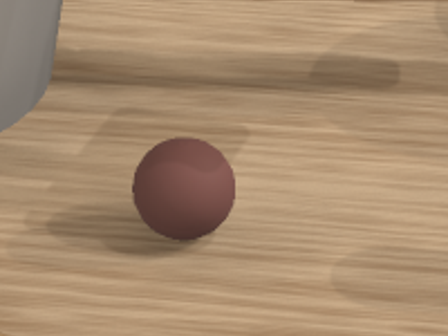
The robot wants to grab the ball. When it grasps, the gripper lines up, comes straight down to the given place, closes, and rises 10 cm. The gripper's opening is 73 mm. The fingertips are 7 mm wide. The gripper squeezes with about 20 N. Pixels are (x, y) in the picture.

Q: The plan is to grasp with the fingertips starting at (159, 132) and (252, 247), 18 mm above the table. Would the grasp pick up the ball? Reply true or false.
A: true
